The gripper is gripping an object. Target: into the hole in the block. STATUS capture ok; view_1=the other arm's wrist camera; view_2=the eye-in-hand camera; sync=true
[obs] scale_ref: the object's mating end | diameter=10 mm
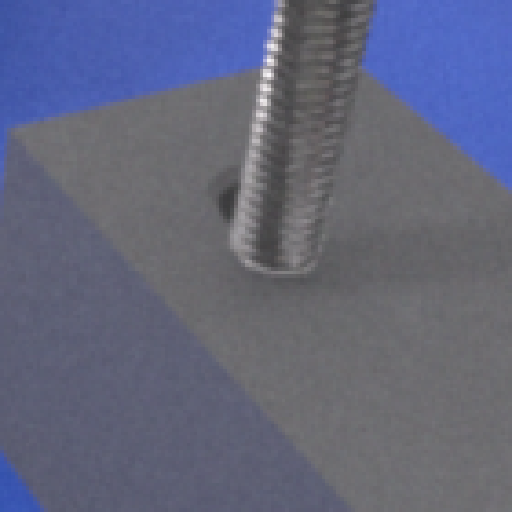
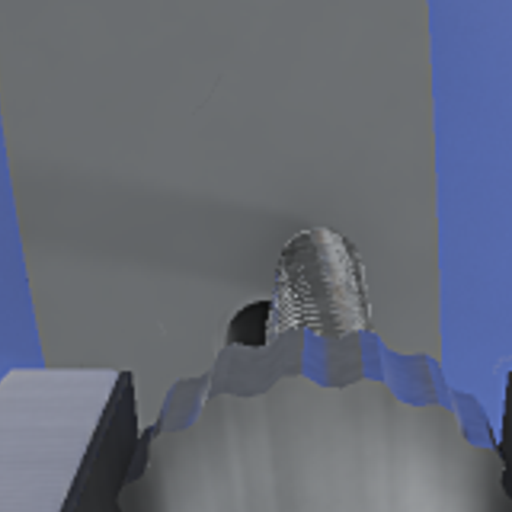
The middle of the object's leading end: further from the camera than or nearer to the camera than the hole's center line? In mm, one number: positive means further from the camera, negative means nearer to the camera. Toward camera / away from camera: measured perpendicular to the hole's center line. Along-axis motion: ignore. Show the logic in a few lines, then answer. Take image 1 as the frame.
Image 1: tip at [274, 250], hole at [266, 199]
Image 2: tip at [319, 267], hole at [269, 346]
Let g be the gap along the axis, d the offset away from image 1's camera, and s the offset to the right in image 1
s ≈ 2.0 mm
In image 1 it looks -5.2 mm out along the axis: 0.81 g + 0.58 d = -5.2
In image 2 it looks -9.8 mm out along the axis: 0.39 g + 0.8 d - 0.46 s = -9.8
Solving: g = 2.3 mm, d = -12.2 mm
So: -12.2

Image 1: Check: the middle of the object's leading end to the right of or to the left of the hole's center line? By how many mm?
right, 2.0 mm
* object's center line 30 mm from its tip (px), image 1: [323, 16]
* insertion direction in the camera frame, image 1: [-0.11, 0.86, 0.50]
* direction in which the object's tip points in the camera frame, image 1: [-0.11, 0.86, 0.50]
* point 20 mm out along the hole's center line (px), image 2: [258, 421]
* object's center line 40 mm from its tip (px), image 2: [319, 432]
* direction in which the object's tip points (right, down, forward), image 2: [0.00, -0.39, 0.92]
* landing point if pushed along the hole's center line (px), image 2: [319, 261]
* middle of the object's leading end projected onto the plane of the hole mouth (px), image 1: [270, 267]

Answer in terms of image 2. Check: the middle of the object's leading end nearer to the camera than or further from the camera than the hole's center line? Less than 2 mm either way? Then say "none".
nearer

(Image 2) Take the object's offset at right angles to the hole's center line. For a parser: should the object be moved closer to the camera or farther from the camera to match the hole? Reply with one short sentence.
It should be moved farther from the camera.
